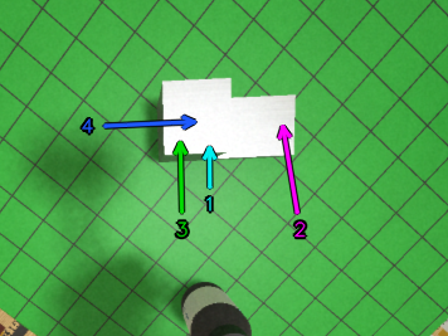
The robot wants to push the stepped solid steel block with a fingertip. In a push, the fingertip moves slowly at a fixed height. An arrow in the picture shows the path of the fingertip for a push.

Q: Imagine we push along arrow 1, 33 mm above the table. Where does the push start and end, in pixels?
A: From (209, 187) to (209, 148)

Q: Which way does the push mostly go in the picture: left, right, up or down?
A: up

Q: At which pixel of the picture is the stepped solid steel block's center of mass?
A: (207, 127)

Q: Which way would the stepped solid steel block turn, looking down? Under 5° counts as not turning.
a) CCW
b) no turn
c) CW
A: b
